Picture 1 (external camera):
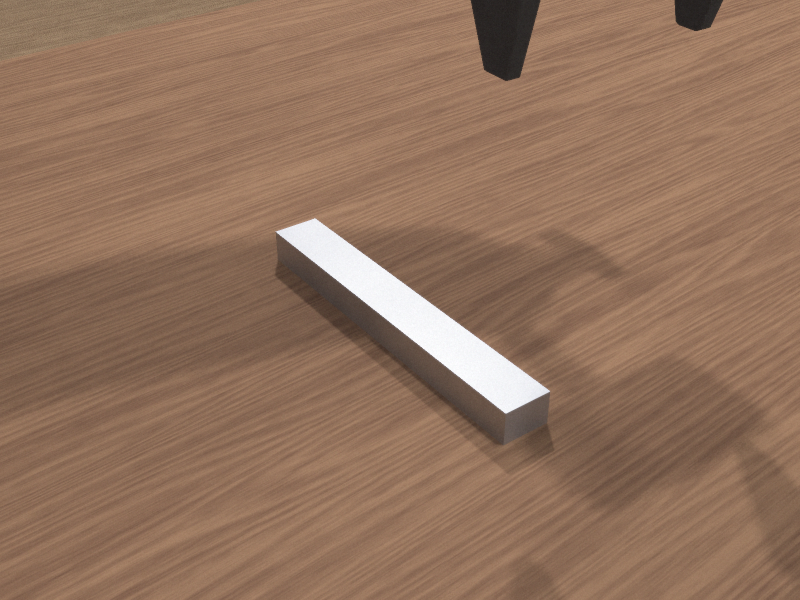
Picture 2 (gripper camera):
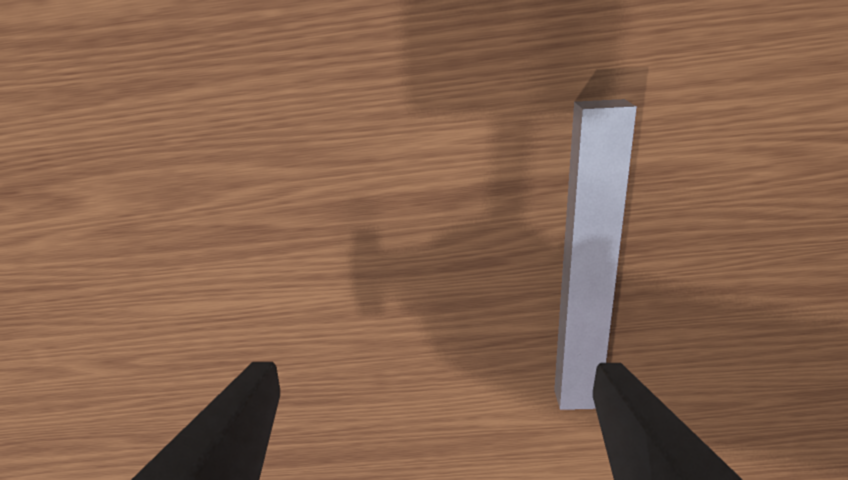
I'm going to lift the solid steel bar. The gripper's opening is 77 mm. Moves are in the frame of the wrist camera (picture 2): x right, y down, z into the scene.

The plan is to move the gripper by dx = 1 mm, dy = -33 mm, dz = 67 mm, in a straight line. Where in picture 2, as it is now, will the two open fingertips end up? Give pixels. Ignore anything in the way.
(331, 242) and (539, 241)

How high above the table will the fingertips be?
26 mm

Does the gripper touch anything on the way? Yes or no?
No

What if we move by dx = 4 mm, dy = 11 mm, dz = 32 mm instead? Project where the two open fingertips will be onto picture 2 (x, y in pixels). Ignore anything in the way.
(320, 385) and (573, 386)

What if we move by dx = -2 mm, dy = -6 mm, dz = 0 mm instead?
(269, 352) and (585, 353)

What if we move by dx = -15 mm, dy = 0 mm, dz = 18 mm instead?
(240, 361) and (517, 362)
